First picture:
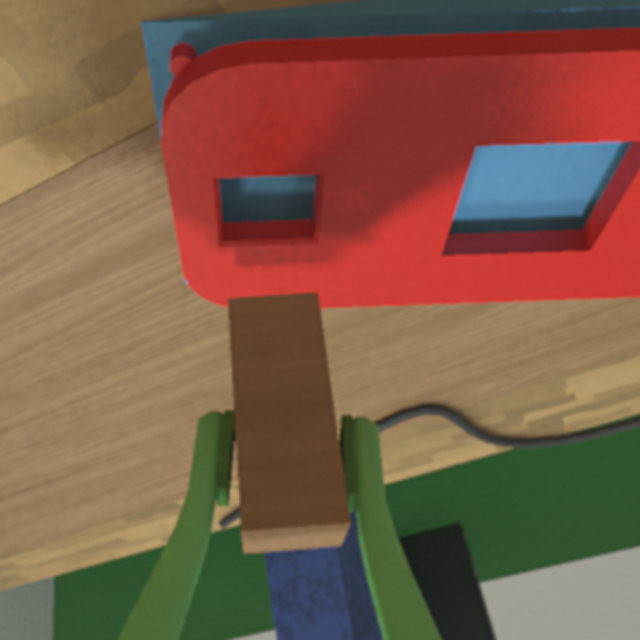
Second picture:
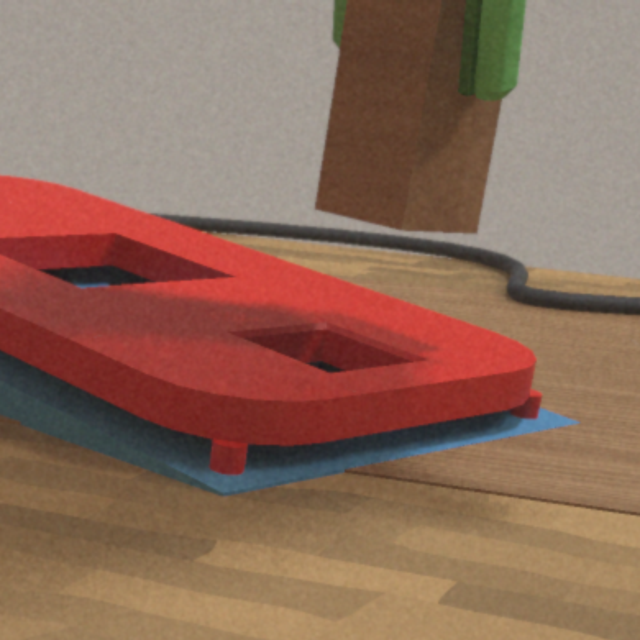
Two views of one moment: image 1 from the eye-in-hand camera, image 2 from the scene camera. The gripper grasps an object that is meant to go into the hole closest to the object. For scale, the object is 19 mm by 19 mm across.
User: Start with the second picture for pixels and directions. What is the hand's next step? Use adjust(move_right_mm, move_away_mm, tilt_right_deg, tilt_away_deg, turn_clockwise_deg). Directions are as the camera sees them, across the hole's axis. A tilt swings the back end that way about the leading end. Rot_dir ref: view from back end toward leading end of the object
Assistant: adjust(-7.6, -8.7, 0, -4, 0)
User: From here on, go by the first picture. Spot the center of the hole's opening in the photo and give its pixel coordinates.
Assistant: (268,212)
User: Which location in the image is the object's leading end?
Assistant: (272,316)
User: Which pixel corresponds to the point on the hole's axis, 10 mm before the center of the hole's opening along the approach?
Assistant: (270,248)
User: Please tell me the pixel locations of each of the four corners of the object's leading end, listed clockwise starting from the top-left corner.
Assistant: (227,298), (318,291), (313,333), (231,339)
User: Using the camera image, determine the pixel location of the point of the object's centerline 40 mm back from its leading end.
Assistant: (290,501)
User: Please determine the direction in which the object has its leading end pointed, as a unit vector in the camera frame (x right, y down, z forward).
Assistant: [-0.07, -0.84, 0.54]
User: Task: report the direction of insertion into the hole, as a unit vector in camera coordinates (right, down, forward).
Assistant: [-0.03, -0.81, 0.59]
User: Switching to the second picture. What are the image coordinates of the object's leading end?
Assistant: (395,221)
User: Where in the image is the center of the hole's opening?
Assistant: (328,346)
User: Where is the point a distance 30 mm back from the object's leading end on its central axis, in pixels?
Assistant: (428,32)
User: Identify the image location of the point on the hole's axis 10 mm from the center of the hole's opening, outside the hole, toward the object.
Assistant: (337,286)
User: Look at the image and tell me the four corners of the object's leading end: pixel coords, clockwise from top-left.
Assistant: (314,209), (390,213), (477,234), (401,230)
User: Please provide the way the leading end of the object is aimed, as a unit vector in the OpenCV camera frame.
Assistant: [-0.15, 0.95, 0.26]
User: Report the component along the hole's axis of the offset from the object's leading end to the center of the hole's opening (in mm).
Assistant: 20.1 mm
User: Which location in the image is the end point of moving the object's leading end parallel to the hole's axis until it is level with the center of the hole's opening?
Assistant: (376,340)
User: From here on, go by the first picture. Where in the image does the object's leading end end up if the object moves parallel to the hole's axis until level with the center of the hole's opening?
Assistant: (268,244)
